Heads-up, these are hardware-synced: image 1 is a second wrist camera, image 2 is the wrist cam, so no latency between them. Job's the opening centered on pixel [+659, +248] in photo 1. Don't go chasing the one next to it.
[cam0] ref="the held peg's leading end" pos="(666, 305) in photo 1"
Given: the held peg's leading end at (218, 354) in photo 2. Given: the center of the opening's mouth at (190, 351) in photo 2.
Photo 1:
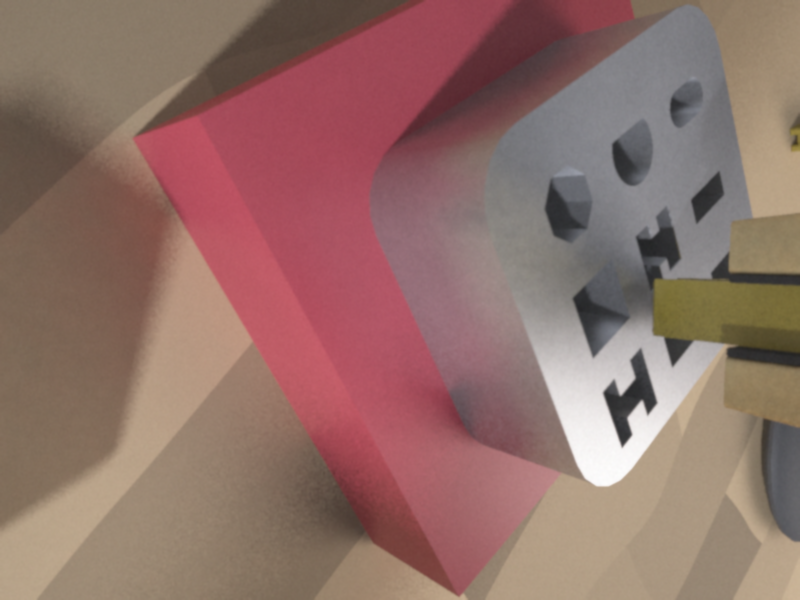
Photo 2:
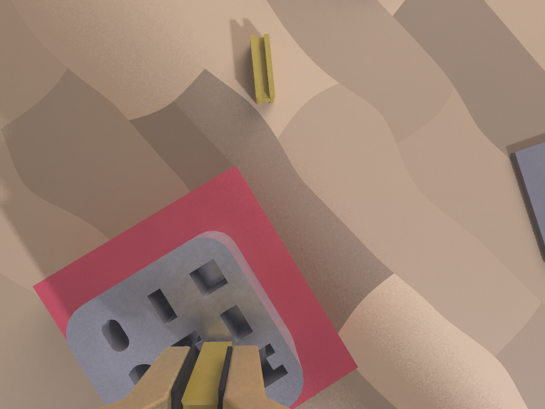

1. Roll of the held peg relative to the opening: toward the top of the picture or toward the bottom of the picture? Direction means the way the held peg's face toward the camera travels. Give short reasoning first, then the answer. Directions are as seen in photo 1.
Across its leading end, its midline runs from (665, 329) to (667, 281)
Matched to the opening, that would run from (672, 325) to (660, 285)
So it's rolled about 31° toward the top of the picture
So: Up

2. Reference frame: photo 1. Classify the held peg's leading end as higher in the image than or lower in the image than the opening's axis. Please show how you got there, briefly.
Leading end at (666, 305), opening at (659, 248)
Gap along the axis ≈ 2.0 mm
Pushed straight in, it lands at (655, 304)
Its miss has a component of 56.7 px toward the bottom of the picture
Scale that way ≈ 5.61 px/mm
Offset = 56.7 / 5.61 = 10.1 mm
So: Lower

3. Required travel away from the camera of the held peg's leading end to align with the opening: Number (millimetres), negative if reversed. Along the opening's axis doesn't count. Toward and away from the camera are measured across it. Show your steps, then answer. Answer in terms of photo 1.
Photo 1: leading end at (666, 305), opening at (659, 248)
Photo 2: leading end at (218, 354), opening at (190, 351)
Let g be the gap along the axis, d the offset away from photo 1's camera, and s the offset downward in photo 1
s ≈ 10.1 mm
In photo 1 it looks 1.7 mm out along the axis: 0.87 g + 0.5 d - 0.02 s = 1.7
In photo 2 it looks -2.4 mm out along the axis: 0.45 g - 0.84 d - 0.3 s = -2.4
Solving: g = 2.0 mm, d = 0.3 mm
So: -0.3

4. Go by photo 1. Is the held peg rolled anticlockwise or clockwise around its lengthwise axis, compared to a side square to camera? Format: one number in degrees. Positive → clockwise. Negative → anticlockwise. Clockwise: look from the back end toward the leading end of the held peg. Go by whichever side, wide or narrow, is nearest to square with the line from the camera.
-5

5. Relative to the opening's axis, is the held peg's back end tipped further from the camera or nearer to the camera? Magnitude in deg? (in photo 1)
Nearer, 1°
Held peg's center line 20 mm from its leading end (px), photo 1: (787, 314)
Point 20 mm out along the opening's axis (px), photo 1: (780, 251)
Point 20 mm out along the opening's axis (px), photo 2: (176, 384)
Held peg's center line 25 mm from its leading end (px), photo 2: (205, 400)
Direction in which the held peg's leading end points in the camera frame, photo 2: [-0.03, -0.02, 1.00]
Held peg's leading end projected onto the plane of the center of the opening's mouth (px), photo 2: (218, 351)

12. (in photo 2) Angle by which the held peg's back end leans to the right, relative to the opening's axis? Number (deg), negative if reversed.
-1
